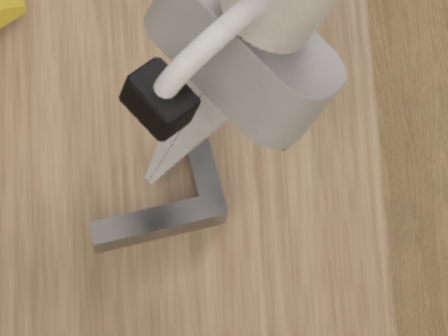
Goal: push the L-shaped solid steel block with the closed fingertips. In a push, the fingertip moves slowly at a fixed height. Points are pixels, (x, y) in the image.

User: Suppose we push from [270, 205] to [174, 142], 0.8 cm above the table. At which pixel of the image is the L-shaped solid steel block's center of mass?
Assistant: [174, 195]

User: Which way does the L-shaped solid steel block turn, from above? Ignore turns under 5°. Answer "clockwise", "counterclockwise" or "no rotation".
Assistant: counterclockwise
